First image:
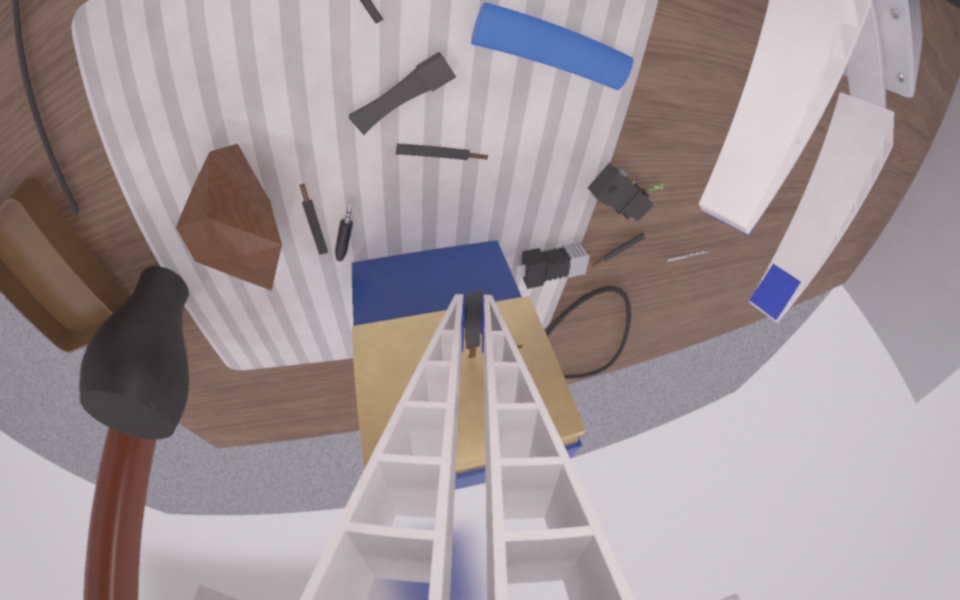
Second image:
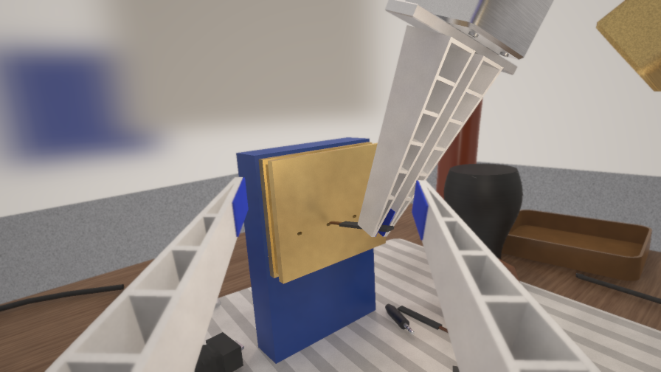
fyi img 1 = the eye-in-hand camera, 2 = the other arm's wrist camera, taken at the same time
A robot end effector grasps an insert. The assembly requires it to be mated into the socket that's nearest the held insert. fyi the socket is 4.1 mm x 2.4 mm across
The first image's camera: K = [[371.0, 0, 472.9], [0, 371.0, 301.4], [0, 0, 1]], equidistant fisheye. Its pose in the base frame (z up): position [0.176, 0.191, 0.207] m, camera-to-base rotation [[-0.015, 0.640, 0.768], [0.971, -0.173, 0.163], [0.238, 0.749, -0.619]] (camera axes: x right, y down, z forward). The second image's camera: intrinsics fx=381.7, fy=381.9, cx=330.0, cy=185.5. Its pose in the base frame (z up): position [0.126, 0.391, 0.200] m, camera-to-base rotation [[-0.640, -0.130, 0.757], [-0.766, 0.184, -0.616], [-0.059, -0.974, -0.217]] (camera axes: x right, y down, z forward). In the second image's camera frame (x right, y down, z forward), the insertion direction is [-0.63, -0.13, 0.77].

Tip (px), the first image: [472, 356]
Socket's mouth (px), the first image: [471, 356]
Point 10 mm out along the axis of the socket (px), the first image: [471, 345]
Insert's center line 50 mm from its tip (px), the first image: [473, 306]
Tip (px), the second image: [330, 222]
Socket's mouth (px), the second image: [328, 224]
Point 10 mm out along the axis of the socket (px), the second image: [337, 227]
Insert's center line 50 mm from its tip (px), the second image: [380, 228]
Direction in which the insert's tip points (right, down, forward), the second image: [-0.66, 0.00, 0.76]
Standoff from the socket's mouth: 3.0 mm
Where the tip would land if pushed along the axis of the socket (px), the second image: [328, 221]
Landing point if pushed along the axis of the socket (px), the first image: [472, 359]
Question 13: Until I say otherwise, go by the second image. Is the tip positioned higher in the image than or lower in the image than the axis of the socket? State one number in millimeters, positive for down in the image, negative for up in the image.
-1.9
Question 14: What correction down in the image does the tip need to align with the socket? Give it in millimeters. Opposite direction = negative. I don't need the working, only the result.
1.9
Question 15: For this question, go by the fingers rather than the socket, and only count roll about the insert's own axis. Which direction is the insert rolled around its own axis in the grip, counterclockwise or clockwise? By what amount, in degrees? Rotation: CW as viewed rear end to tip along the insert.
Unclear from this view: somewhere between 0° and 40° counterclockwise. I'd look again from closer, or from another side.
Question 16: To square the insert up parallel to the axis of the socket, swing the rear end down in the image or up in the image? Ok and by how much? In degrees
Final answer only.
Down, 8°
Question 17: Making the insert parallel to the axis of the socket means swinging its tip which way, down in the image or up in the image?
Up
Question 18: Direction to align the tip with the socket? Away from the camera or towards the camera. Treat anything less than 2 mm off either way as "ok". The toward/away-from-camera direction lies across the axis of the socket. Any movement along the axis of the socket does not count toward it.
ok
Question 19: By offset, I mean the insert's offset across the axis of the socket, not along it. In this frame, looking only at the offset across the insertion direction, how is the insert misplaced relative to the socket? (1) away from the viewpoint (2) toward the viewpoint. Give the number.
2
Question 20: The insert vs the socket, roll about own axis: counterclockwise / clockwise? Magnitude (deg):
Hard to tell from this view: somewhere between 25° clockwise and 15° counterclockwise. A closer look or another angle would help.
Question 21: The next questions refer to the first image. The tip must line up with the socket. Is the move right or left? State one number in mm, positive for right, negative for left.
-0.6
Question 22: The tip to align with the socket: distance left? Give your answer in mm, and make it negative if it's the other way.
0.6
